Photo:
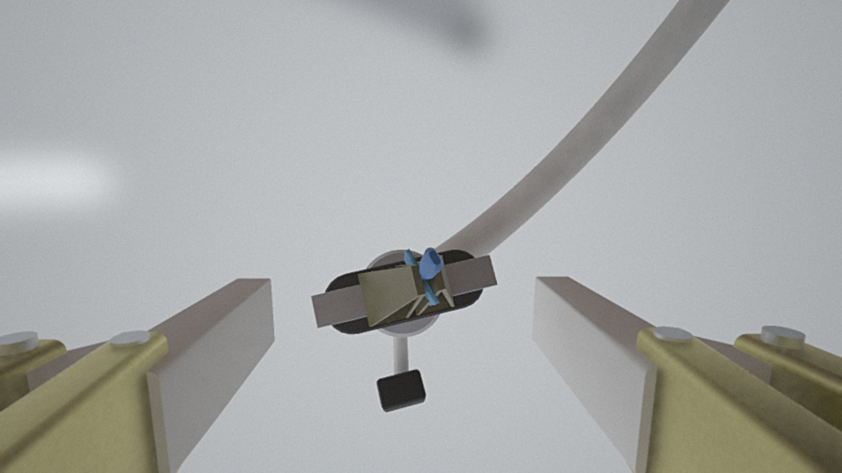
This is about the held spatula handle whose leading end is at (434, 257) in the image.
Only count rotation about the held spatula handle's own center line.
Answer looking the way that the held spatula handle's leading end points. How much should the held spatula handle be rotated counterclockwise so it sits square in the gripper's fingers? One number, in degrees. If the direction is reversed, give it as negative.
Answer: 16
